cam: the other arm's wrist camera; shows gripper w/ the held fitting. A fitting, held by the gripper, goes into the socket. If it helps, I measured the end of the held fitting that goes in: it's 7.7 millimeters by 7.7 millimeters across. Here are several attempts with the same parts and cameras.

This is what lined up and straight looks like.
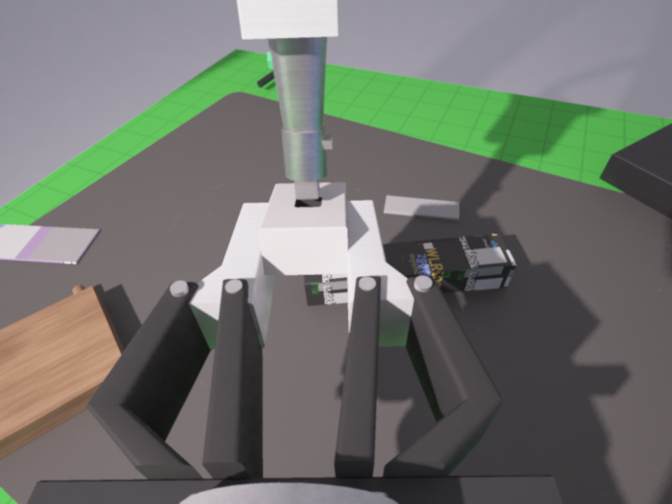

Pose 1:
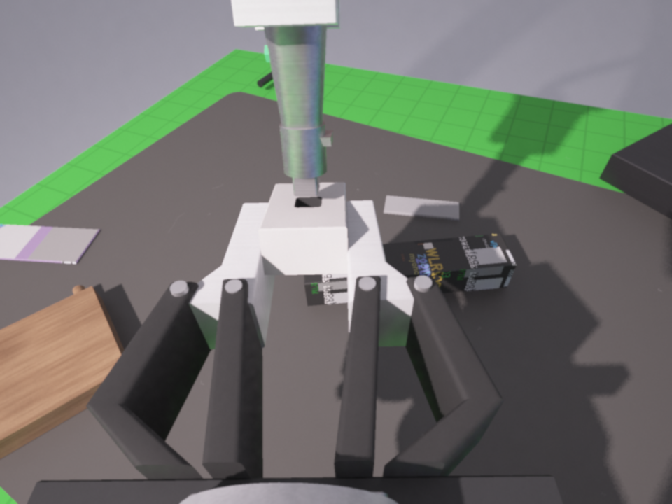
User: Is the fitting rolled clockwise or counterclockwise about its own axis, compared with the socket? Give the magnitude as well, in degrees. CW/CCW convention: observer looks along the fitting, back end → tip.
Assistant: clockwise, 4 degrees
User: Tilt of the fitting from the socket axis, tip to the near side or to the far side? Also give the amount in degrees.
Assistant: far side, 2 degrees
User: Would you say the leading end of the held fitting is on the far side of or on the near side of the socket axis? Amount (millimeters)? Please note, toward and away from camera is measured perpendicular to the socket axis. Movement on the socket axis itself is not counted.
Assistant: near side, 1.9 mm
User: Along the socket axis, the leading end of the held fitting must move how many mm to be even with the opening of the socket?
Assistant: 4.4 mm

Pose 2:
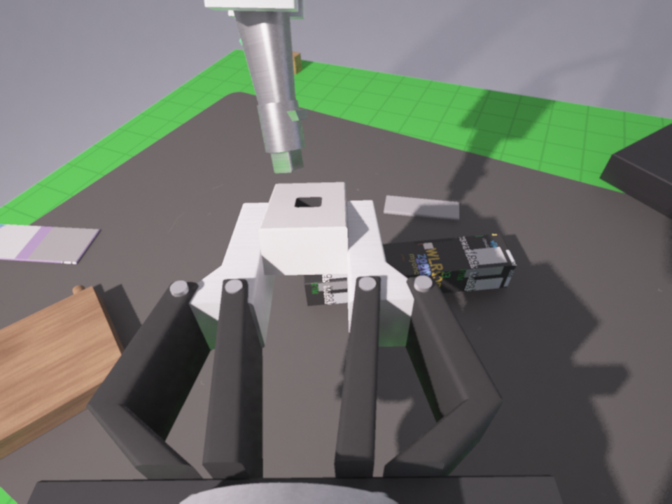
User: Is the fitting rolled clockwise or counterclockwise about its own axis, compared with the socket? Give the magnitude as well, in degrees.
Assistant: clockwise, 27 degrees
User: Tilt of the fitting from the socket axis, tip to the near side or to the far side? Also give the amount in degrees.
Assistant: near side, 10 degrees
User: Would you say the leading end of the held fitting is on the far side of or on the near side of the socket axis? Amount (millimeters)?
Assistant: far side, 7.2 mm
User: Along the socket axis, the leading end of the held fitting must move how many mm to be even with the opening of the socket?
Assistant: 8.9 mm

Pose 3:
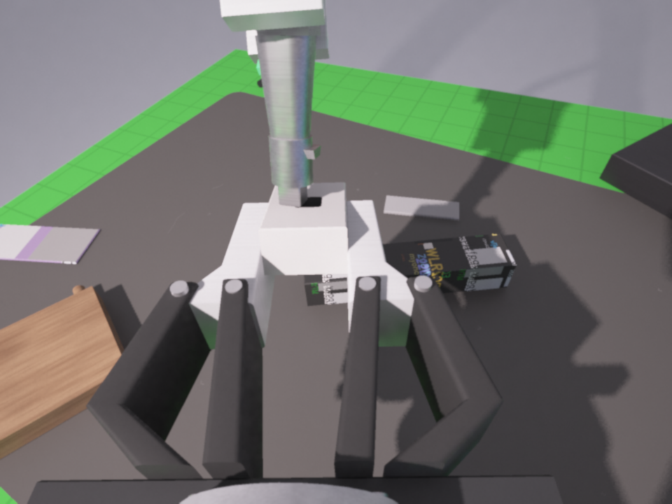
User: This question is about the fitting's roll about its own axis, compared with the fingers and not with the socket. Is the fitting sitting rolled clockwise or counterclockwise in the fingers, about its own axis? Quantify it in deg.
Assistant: clockwise, 14 degrees
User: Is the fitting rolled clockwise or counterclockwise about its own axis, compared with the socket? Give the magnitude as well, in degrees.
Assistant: clockwise, 16 degrees
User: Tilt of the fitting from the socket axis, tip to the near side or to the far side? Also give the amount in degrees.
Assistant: near side, 1 degree
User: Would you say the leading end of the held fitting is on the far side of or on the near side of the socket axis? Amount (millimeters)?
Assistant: near side, 0.1 mm
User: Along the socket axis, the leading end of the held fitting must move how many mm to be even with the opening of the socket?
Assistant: 0.4 mm

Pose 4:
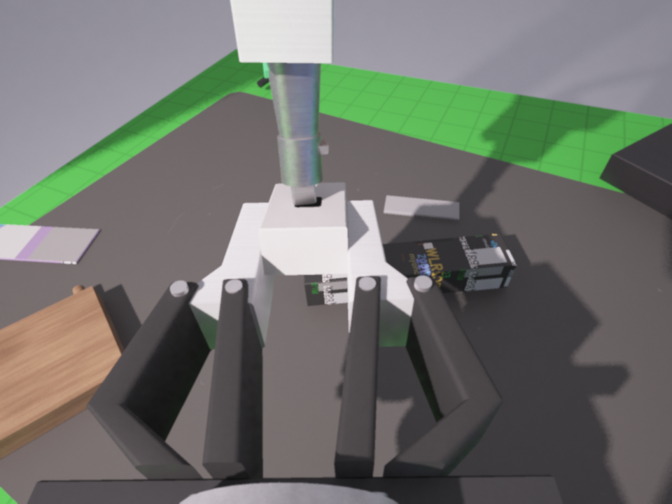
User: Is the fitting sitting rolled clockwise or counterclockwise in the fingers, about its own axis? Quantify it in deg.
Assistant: counterclockwise, 12 degrees
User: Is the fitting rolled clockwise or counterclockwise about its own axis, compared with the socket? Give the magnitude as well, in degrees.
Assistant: counterclockwise, 11 degrees
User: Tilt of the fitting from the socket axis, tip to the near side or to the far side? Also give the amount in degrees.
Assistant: 0 degrees
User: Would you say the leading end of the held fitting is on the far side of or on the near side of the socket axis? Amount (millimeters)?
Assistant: far side, 1.4 mm
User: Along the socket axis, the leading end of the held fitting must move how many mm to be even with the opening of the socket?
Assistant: 0.1 mm

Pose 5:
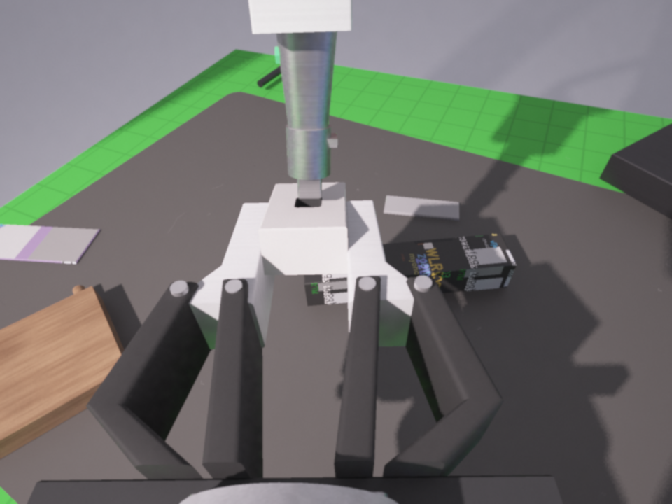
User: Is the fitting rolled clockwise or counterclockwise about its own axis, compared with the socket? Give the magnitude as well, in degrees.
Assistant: counterclockwise, 4 degrees
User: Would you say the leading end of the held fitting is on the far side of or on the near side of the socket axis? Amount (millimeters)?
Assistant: near side, 2.2 mm
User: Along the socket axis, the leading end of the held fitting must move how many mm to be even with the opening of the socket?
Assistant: 3.7 mm

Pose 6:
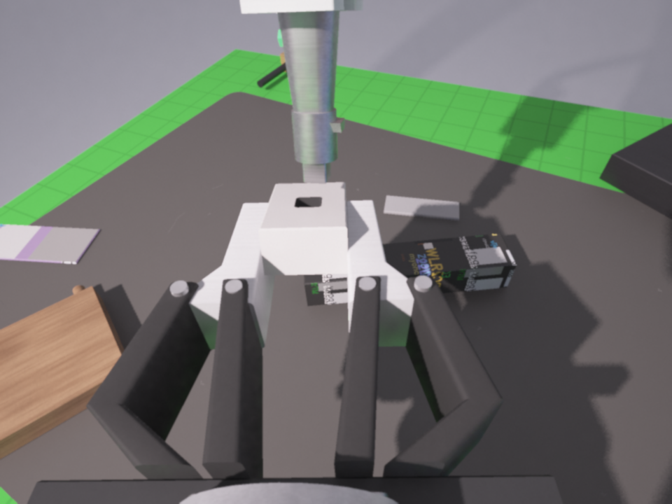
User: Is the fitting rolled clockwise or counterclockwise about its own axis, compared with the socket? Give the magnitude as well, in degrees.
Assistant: clockwise, 11 degrees
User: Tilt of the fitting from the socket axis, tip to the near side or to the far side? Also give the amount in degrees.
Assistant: 0 degrees
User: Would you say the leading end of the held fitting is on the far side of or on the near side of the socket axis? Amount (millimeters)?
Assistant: near side, 0.5 mm
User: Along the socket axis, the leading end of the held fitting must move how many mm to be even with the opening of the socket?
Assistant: 7.9 mm

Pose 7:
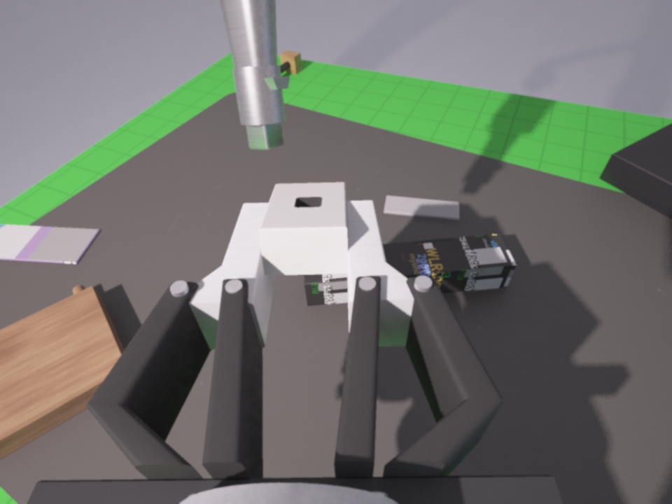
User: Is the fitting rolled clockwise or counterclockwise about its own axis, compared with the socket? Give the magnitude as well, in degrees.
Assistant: clockwise, 32 degrees
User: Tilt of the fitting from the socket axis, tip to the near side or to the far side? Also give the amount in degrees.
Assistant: near side, 7 degrees
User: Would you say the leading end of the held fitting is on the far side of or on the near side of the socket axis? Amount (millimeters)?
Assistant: near side, 4.3 mm
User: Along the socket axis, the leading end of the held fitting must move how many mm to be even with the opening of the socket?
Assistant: 20.4 mm
